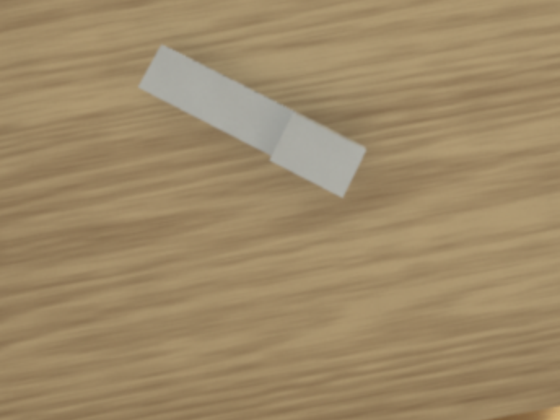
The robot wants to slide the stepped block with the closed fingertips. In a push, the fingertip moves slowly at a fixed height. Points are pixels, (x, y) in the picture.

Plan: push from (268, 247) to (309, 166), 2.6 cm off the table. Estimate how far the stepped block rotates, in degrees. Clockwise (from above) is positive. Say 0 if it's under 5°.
-23
